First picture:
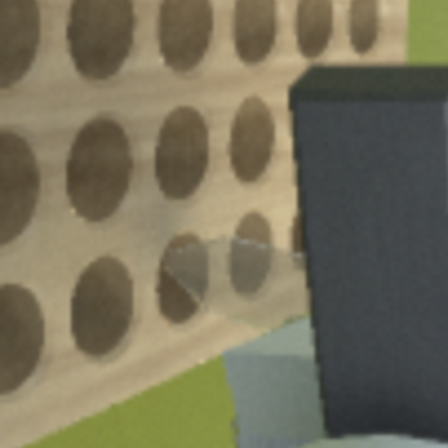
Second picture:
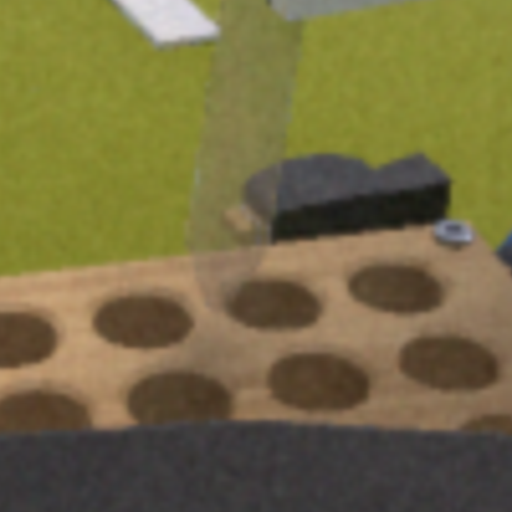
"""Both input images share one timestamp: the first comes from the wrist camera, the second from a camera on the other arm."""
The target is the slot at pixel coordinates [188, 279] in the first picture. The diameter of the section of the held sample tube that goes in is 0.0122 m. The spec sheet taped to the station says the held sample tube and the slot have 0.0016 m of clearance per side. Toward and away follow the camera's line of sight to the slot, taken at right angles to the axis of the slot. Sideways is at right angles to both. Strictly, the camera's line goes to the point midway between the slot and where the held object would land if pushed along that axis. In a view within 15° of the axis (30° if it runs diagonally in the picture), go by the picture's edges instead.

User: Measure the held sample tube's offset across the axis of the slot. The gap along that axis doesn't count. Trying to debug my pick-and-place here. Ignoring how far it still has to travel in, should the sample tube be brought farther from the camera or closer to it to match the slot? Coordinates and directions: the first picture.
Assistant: Farther
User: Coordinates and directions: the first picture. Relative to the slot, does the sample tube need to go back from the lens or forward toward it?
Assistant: Back from the lens, 11 mm.
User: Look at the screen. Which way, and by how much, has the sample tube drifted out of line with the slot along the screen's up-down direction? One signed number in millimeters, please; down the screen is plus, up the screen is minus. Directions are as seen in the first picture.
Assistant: -2 mm
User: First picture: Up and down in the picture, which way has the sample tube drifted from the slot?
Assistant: Up
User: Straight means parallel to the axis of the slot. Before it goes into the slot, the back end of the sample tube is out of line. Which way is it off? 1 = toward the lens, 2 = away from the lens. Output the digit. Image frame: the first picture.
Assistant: 1
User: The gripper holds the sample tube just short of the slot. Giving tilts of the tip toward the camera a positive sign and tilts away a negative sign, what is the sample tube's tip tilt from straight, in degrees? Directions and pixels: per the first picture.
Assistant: -5.0°
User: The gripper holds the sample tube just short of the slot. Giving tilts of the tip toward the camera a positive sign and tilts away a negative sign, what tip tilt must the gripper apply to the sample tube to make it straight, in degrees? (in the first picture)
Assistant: +5.0°
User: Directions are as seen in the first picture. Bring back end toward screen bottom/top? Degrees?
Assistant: Toward screen top, 3.4°
